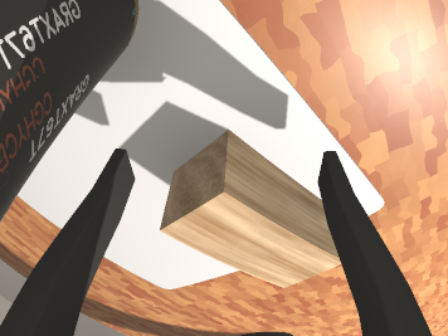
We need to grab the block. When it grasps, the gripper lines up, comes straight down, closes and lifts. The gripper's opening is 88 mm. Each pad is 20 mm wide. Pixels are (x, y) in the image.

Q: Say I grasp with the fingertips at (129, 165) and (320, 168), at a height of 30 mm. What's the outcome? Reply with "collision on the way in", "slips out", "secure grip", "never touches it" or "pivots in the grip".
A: slips out
